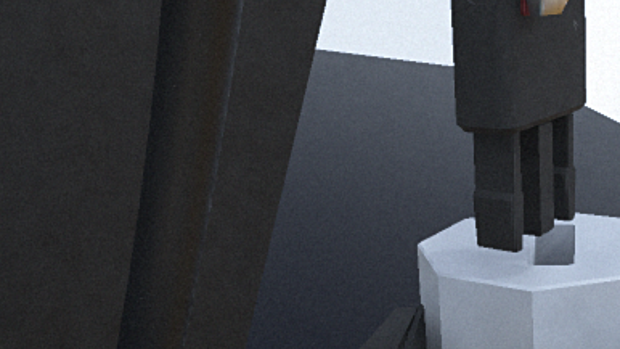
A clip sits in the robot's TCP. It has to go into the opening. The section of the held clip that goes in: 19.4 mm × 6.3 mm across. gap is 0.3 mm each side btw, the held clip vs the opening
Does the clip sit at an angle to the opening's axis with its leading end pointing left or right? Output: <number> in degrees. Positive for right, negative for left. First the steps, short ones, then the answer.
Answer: Leading end at [528, 231]
20 mm back along its center line: [524, 91]
If it were straight, that would be at [523, 91]
The difference has a component of 0.7 px right
At about 7.36 px/mm, that's 0.7 / 7.36 = 0.1 mm
Its back end leans asin(0.1 / 20) = 0° that way
Answer: 0

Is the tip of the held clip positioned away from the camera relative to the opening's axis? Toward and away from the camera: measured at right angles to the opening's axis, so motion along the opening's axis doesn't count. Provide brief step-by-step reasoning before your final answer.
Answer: Leading end at [528, 231], opening at [552, 243]
Gap along the axis ≈ 5.0 mm
Pushed straight in, it lands at [529, 265]
Its miss has a component of 22.0 px toward the camera
Scale that way ≈ 2.2 px/mm
Offset = 22.0 / 2.2 = 10.0 mm
Answer: No

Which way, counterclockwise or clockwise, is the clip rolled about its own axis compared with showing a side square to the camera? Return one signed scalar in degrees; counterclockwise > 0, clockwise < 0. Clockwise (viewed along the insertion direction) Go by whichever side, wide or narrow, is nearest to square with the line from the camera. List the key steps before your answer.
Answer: Across its leading end, its midline runs from [508, 228] to [547, 234]
Square to the camera, that would run from [505, 231] to [550, 231]
So it's rolled about 29° clockwise
Answer: -29

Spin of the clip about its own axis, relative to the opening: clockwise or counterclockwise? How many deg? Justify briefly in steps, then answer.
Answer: Across its leading end, its midline runs from [508, 228] to [547, 234]
Matched to the opening, that would run from [506, 231] to [550, 231]
So it's rolled about 25° clockwise
Answer: Clockwise, 25 degrees

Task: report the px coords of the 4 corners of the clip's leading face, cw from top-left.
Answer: [476, 246], [537, 212], [575, 218], [516, 253]

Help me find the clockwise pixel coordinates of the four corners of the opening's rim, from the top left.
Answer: [533, 224], [575, 223], [574, 265], [525, 264]

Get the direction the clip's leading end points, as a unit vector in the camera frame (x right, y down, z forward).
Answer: [0.05, 0.98, 0.21]

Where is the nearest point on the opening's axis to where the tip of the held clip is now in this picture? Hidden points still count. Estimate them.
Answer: [551, 211]
